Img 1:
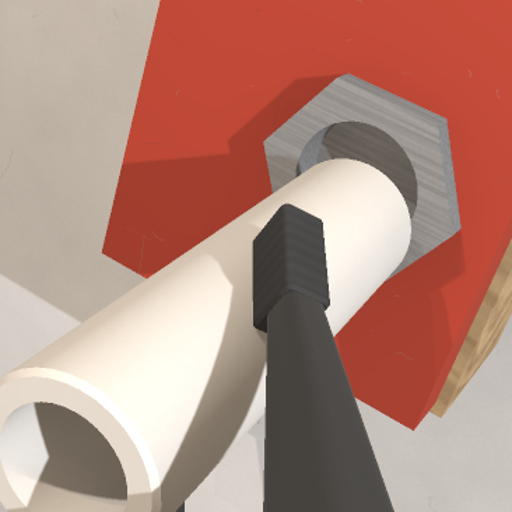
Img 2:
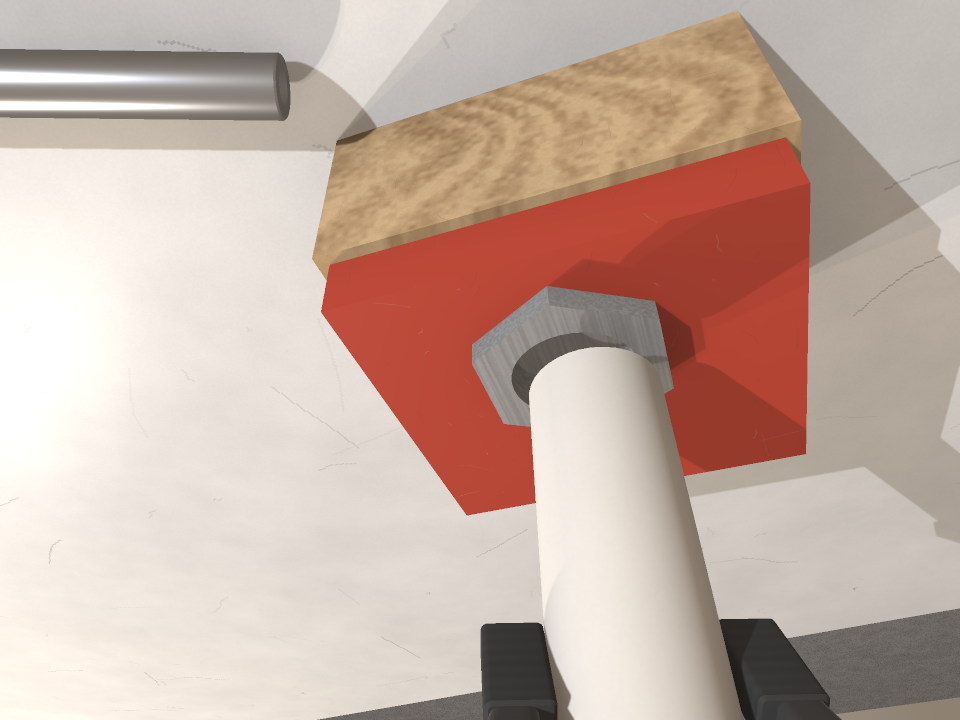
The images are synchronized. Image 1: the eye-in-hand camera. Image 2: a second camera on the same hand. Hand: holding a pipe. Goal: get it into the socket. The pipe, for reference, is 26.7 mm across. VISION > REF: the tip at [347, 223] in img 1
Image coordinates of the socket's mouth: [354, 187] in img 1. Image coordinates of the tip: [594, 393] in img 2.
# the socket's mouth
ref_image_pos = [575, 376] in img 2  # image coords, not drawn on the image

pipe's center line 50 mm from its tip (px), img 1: [235, 319]
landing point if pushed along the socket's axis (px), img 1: [364, 211]
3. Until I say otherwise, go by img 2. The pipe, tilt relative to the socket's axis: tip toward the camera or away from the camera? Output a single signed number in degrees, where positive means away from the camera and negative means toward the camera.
4
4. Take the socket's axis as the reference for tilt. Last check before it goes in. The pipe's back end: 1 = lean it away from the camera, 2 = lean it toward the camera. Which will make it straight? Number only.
1
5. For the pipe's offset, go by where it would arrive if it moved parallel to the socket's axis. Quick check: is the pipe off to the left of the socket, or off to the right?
It's off to the right.
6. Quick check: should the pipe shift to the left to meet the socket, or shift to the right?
It should shift to the left.
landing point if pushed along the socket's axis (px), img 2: [589, 361]
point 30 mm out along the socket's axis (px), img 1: [288, 227]
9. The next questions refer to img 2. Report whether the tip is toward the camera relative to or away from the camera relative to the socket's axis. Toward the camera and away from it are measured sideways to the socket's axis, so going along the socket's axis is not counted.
toward
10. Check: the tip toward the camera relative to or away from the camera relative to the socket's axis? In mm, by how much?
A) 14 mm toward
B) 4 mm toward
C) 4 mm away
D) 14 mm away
B
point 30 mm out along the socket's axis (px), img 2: [591, 498]
